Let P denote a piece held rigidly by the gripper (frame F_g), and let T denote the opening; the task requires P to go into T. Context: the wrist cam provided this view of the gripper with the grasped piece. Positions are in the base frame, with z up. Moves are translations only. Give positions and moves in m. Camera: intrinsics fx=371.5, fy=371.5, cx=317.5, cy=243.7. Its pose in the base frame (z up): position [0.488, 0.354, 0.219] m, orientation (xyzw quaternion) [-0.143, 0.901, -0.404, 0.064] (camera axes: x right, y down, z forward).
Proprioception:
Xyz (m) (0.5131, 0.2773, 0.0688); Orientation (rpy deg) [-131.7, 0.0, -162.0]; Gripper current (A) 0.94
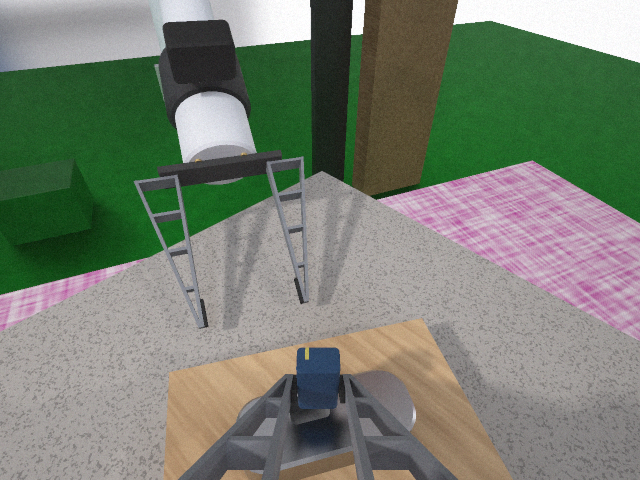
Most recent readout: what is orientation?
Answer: [-131.7, 0.0, -162.0]
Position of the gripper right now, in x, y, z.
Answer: (0.5131, 0.2773, 0.0688)
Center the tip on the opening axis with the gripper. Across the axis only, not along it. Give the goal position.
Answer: (0.5171, 0.2781, 0.0688)
